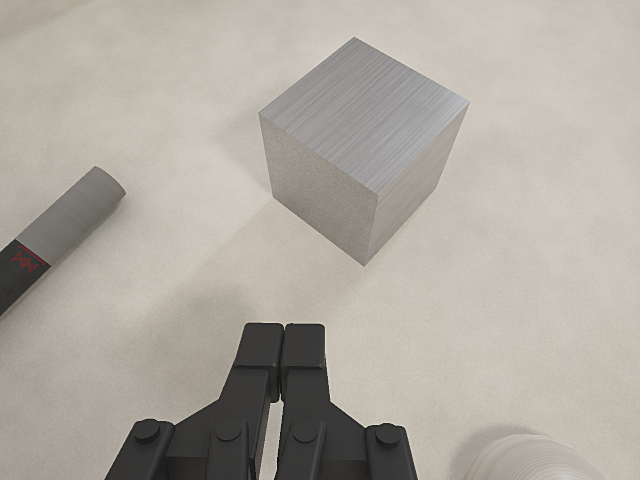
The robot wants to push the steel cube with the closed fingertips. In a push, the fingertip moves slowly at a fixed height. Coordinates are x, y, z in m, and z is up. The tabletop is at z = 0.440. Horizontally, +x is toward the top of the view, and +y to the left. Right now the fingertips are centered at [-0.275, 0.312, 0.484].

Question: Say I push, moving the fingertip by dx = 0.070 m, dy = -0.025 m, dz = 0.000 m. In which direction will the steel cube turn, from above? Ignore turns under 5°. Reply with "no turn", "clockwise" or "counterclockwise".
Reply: counterclockwise
